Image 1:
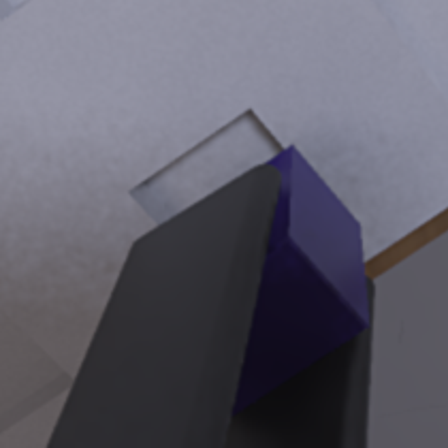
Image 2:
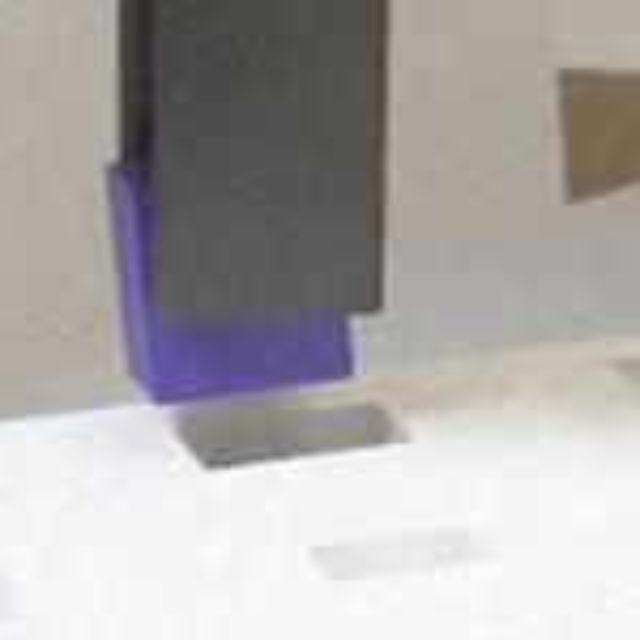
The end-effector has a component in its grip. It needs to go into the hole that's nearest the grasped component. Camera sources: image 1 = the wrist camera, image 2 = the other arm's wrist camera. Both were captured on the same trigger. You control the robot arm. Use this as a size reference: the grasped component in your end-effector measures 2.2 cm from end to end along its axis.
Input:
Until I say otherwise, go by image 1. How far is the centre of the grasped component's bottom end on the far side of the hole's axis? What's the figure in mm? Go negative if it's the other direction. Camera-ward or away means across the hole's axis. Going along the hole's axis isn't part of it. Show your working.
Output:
Image 1: leading end at [267, 223], hole at [225, 192]
Image 2: leading end at [239, 377], hole at [292, 436]
Let g be the gap along the axis, d the offset away from image 1's camera, and s the offset to the right in image 1
s ≈ 6.3 mm
In image 1 it looks 3.4 mm out along the axis: 0.51 g + 0.86 d - 0.04 s = 3.4
In image 2 it looks 6.5 mm out along the axis: 0.97 g + 0.22 d + 0.14 s = 6.5
Solving: g = 5.6 mm, d = 0.9 mm
So: 0.9
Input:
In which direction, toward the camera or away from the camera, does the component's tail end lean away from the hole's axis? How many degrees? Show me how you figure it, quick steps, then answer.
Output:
Leading end at [267, 223]
20 mm back along its center line: [260, 319]
If it were straight, that would be at [258, 317]
The difference has a component of 1.1 px away from the camera
At about 7.23 px/mm, that's 1.1 / 7.23 = 0.2 mm
Its tail end leans asin(0.2 / 20) = 1° that way, so its leading end points toward the camera
So: away, 1°
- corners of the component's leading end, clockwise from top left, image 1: [171, 224], [292, 142], [360, 222], [242, 301]
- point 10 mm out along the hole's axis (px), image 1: [218, 232]
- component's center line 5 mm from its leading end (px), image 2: [234, 329]
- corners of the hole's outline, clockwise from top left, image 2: [172, 431], [375, 402], [416, 441], [204, 472]
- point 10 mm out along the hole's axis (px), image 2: [283, 340]
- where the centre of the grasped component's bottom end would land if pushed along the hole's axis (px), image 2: [244, 430]
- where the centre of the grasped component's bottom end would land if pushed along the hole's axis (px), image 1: [269, 202]
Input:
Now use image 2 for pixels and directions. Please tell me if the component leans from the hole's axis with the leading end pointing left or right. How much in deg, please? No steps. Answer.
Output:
0°
